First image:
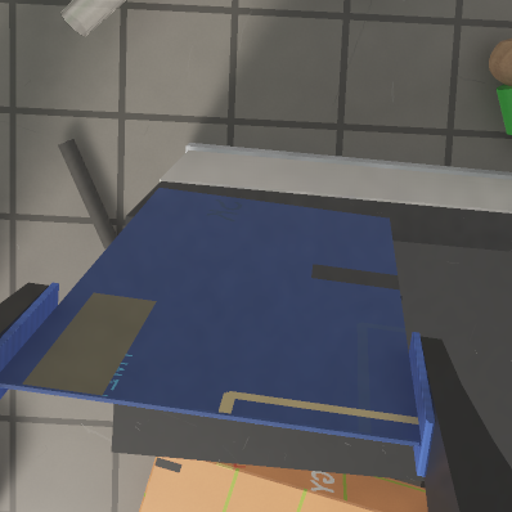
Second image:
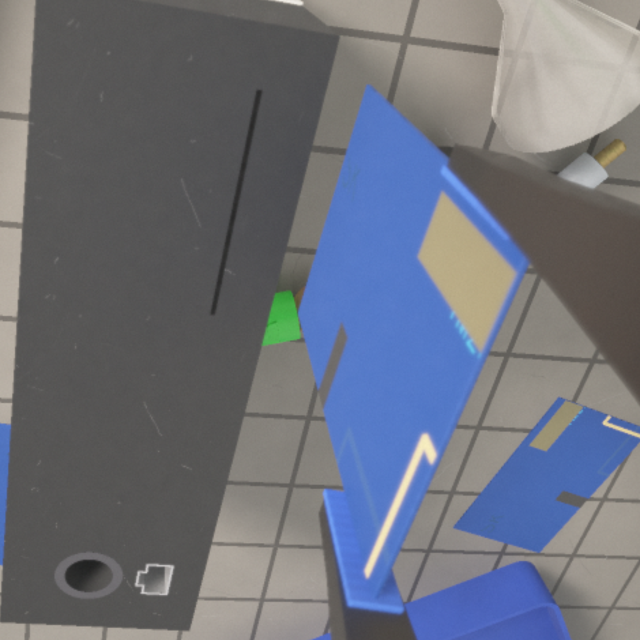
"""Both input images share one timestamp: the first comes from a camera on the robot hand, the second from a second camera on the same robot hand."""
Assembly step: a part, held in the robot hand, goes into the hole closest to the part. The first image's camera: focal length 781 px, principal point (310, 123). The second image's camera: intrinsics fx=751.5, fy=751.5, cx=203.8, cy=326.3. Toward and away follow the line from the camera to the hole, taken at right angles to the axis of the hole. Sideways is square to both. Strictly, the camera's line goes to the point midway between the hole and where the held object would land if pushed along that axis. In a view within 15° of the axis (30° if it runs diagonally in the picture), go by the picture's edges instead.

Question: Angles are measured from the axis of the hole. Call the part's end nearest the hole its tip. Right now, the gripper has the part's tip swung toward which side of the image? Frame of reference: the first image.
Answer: Right

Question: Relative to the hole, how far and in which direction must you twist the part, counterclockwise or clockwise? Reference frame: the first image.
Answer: Twist it 2° counterclockwise.

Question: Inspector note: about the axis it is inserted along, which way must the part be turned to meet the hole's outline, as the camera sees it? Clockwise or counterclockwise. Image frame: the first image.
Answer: counterclockwise

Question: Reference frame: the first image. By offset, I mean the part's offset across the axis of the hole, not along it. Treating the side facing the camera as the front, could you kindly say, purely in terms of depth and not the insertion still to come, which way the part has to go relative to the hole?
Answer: Toward the back

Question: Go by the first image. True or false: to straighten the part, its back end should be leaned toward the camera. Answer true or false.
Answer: true

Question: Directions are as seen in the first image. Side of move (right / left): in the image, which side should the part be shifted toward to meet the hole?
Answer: Right
